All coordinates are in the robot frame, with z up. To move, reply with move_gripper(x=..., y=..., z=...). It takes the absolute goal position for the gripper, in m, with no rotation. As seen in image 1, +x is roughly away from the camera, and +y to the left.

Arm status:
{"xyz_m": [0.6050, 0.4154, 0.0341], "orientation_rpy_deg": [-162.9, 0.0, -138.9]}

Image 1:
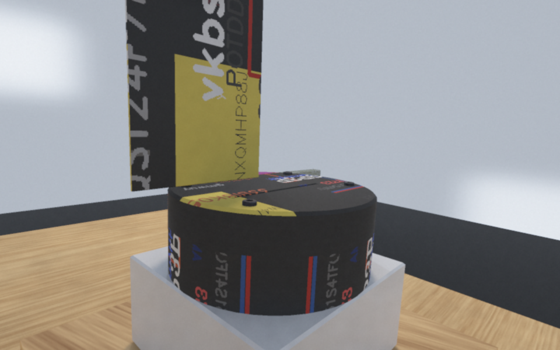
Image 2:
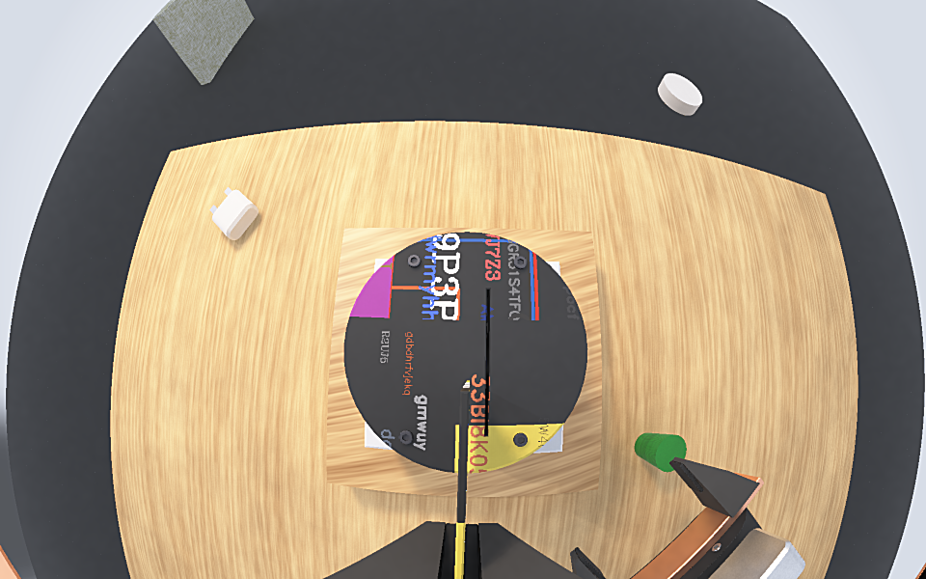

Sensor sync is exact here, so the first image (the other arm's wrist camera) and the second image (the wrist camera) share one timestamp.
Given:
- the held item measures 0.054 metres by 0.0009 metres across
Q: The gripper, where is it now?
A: [0.6050, 0.4154, 0.0341]

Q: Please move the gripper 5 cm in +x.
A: move_gripper(x=0.6550, y=0.4154, z=0.0341)
